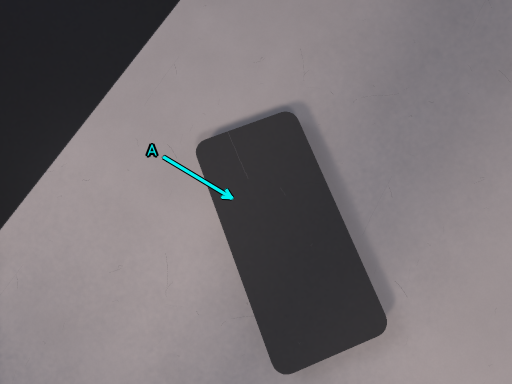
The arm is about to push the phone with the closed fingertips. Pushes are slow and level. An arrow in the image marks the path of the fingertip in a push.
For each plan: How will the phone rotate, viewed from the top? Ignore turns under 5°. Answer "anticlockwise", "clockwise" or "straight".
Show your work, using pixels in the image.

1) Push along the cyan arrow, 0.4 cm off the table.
Center of mass: [285, 231]
Path: [164, 157] to [231, 197]
Looking along the push, its line passes 0.1 cm left of the center of mass.
The fingertip meets that side 52° from head-on, so it slides along it, and the force ends up left of the center of mass.
That turns it clockwise.
Answer: clockwise
